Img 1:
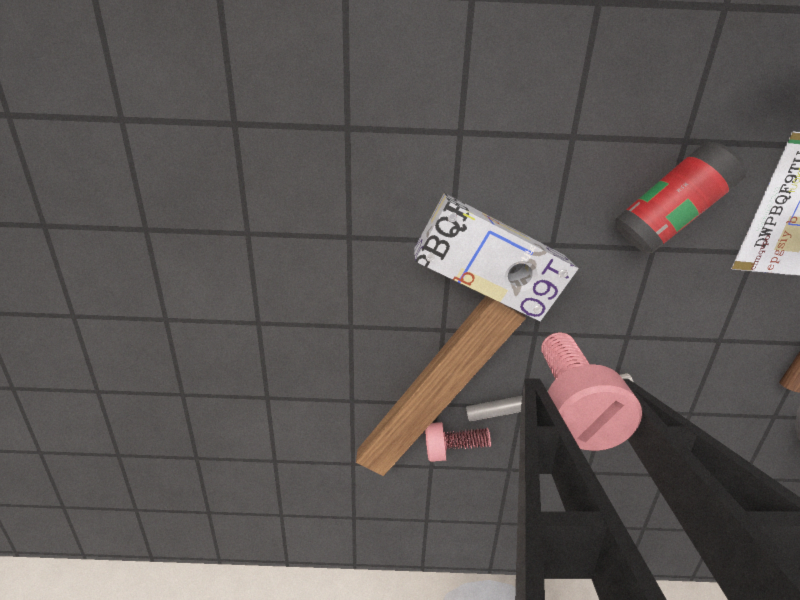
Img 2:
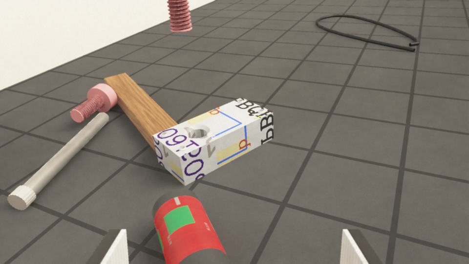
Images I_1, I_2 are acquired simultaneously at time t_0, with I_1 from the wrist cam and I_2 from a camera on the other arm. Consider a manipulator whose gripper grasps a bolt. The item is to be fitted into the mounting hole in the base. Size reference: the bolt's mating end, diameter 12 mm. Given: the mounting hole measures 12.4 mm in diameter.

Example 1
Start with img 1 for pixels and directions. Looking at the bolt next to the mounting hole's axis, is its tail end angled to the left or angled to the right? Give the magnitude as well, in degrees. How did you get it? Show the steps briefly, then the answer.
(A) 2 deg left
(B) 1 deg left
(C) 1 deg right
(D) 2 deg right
Tip at (557, 346)
30 mm back along its center line: (587, 400)
If it were straight, that would be at (591, 400)
The difference has a component of 3.8 px to the left
At about 3.43 px/mm, that's 3.8 / 3.43 = 1.1 mm
Its tail end leans asin(1.1 / 30) = 2° that way, so its tip points to the right
Answer: A
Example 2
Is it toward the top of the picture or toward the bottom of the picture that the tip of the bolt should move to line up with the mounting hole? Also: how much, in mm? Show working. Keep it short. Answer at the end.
Tip at (557, 346), mounting hole at (521, 276)
Gap along the axis ≈ 62.8 mm
Pushed straight in, it lands at (515, 279)
Its miss has a component of 3.3 px toward the bottom of the picture
Scale that way ≈ 1.88 px/mm
Offset = 3.3 / 1.88 = 1.8 mm
Answer: 1.8 mm up
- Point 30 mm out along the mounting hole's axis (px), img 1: (538, 302)
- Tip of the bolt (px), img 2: (181, 29)
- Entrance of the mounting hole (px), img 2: (197, 131)
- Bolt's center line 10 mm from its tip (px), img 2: (179, 10)
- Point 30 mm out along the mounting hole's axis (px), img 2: (190, 87)
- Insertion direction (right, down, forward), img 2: [0.07, 0.86, 0.51]
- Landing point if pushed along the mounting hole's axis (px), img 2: (196, 129)
